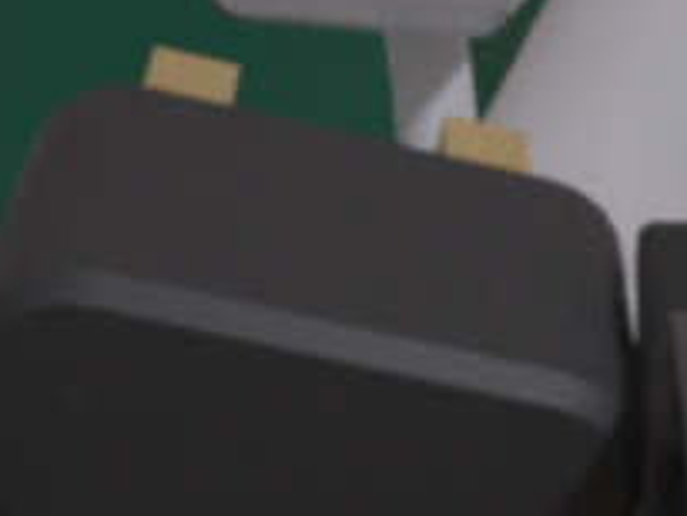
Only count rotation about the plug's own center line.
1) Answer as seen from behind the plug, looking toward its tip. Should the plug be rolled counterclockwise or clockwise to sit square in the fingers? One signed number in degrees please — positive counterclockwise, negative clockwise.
15

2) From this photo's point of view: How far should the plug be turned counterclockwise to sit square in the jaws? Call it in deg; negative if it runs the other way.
15

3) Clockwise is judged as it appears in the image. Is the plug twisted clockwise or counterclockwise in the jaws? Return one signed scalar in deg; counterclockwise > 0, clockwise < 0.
-15
